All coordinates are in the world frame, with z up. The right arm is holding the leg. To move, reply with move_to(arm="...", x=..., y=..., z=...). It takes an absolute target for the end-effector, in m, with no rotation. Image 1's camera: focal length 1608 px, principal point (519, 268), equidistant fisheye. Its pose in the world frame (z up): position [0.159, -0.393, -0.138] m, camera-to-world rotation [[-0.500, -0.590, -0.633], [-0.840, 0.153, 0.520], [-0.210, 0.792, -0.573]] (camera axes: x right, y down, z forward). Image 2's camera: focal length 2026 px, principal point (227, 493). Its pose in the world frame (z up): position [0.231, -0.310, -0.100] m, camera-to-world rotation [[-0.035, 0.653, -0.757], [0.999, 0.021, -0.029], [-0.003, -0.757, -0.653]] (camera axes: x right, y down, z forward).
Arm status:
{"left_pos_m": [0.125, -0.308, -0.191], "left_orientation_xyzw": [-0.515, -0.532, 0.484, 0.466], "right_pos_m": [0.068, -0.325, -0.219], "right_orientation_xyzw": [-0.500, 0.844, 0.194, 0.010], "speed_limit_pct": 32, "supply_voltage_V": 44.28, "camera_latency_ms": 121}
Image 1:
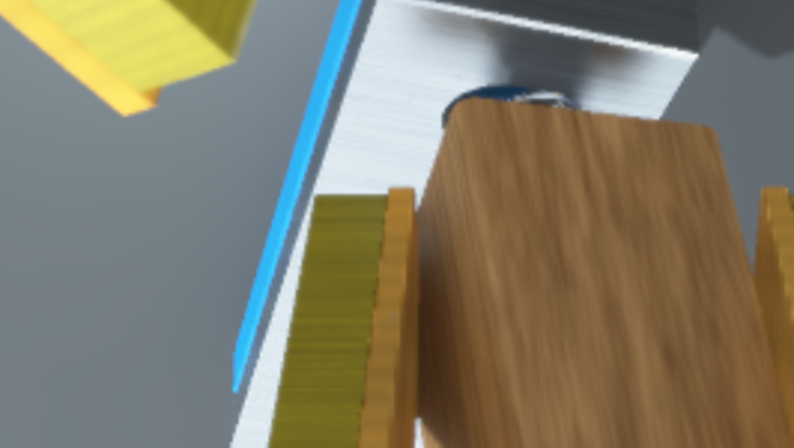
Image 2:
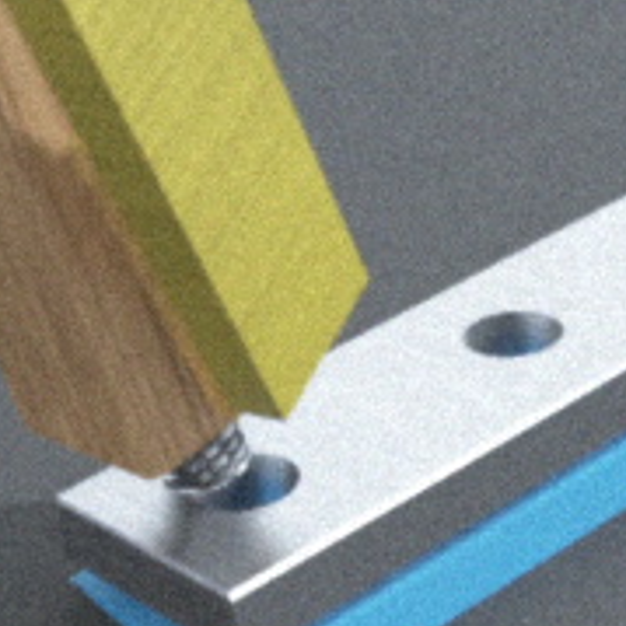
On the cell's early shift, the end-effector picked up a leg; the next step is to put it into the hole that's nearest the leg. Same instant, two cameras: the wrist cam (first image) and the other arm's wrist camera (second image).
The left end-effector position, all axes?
[0.125, -0.308, -0.191]

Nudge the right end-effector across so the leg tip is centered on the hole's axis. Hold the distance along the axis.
move_to(arm="right", x=0.068, y=-0.321, z=-0.218)
